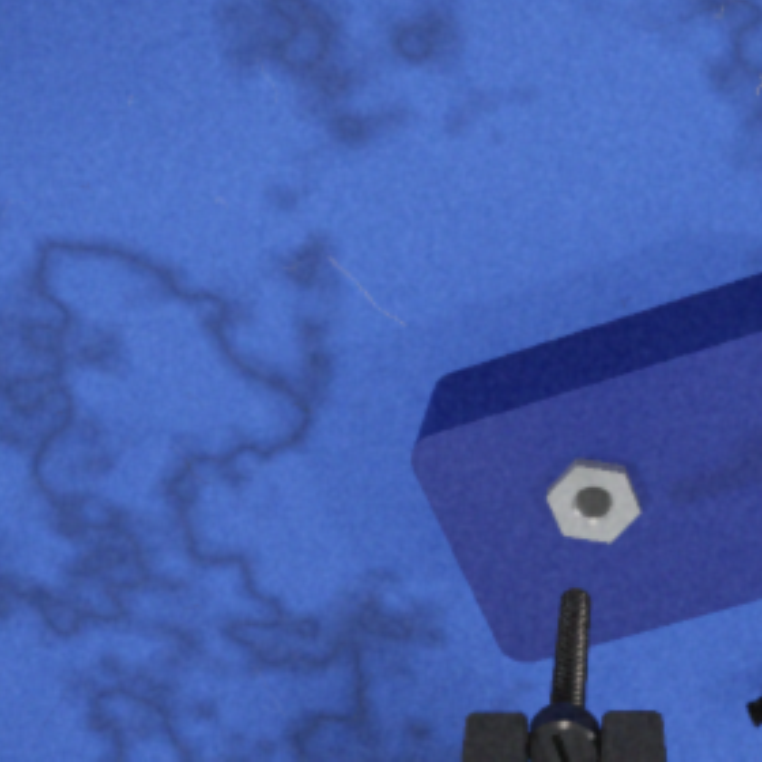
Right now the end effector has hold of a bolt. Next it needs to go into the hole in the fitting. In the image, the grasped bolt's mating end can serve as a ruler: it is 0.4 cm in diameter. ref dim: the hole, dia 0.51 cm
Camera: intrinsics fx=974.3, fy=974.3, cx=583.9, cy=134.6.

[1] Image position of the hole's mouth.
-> (593, 504)
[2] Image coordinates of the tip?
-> (575, 600)
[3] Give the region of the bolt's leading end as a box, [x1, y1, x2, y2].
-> [559, 586, 591, 614]
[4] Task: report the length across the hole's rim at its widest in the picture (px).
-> 37
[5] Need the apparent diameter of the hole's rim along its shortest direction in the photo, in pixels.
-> 32
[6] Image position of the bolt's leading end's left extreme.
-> (559, 599)
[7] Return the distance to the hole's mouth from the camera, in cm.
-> 14.3 cm
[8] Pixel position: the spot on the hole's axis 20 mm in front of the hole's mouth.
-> (589, 615)
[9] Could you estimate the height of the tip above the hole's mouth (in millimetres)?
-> 13.7
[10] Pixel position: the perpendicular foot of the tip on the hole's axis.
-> (591, 577)
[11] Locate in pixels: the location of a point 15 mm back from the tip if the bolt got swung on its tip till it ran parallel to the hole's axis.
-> (570, 701)
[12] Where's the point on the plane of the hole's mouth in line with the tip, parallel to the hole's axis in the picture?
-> (579, 526)
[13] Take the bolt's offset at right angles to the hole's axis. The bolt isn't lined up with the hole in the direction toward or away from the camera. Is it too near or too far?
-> Too far
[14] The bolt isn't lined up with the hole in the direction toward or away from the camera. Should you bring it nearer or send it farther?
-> Nearer
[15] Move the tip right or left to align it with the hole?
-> Right
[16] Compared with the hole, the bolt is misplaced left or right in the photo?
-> Left
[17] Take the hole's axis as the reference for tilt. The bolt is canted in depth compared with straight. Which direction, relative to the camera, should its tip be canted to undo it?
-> Toward the camera
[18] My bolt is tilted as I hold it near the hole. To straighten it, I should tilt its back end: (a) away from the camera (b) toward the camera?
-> a
